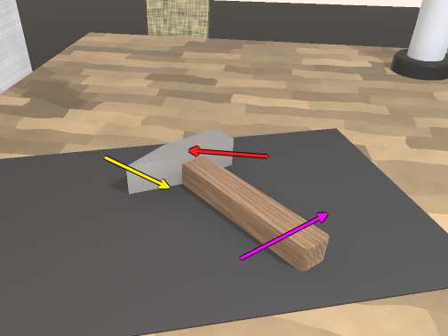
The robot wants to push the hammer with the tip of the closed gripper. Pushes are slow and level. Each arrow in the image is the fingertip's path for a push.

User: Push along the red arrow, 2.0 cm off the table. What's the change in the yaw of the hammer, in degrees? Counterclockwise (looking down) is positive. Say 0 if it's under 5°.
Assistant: 29
